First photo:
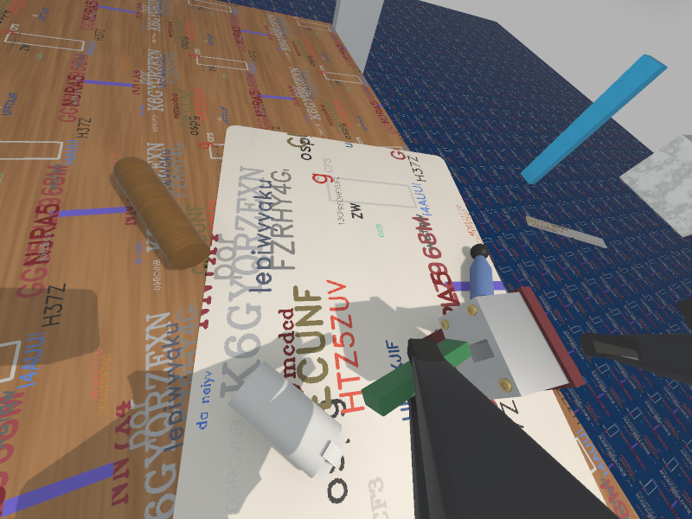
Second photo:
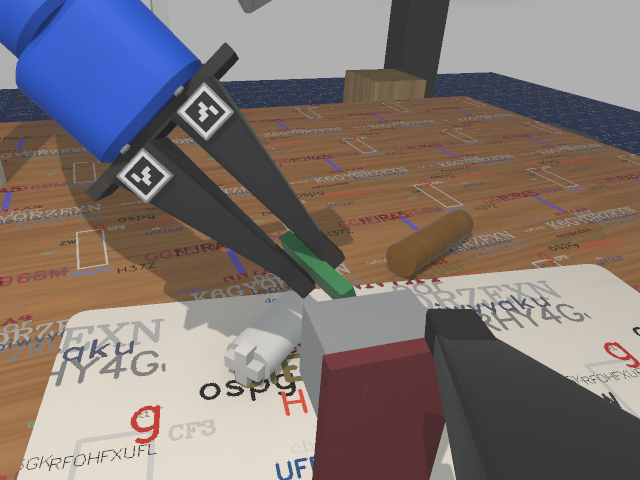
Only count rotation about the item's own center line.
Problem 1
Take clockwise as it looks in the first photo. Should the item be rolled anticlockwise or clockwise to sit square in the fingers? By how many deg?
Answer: 22° clockwise

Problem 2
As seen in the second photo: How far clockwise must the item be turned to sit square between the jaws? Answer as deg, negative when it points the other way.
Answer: -22

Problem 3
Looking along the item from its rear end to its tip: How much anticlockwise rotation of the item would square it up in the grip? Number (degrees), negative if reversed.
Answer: -22
